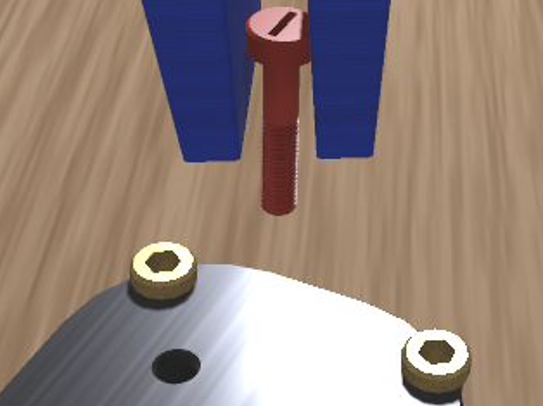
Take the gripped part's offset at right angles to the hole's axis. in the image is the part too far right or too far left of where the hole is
too far right
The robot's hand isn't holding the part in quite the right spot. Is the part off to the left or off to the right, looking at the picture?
It's off to the right.
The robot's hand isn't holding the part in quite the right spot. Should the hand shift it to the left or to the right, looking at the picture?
It should shift it to the left.
